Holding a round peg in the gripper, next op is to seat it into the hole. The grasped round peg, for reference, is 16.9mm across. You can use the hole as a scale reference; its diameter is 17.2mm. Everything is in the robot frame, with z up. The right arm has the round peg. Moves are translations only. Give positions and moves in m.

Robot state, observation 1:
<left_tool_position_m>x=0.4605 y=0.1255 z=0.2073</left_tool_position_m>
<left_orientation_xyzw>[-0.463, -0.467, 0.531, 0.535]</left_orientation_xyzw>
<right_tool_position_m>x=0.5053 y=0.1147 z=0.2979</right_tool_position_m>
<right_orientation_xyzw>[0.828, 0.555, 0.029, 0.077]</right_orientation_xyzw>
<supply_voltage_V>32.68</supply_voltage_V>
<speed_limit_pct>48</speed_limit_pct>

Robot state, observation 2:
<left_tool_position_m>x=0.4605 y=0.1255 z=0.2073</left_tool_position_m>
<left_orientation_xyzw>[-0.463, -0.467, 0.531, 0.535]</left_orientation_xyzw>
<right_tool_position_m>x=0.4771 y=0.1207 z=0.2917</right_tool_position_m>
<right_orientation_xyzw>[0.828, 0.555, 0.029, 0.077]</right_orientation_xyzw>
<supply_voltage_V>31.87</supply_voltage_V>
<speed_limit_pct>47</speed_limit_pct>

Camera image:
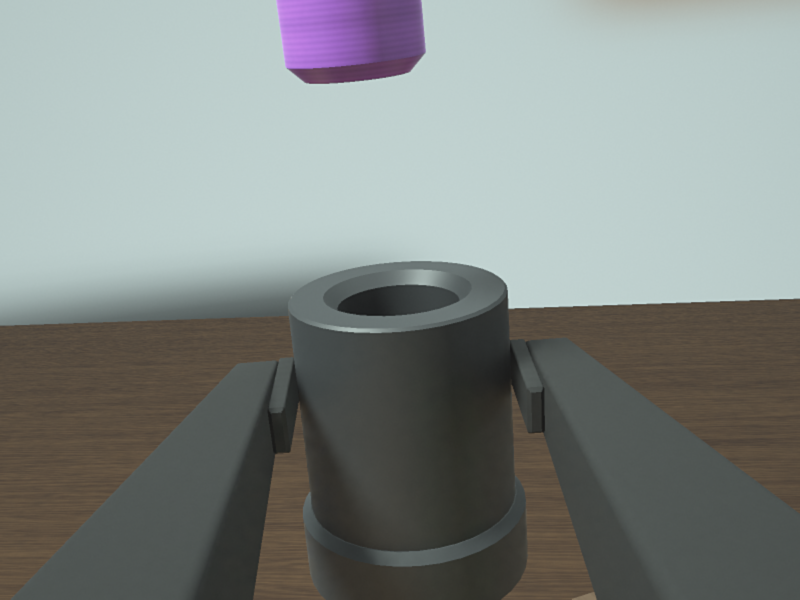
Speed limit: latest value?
47%

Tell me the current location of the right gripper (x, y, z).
x=0.4771 y=0.1207 z=0.2917
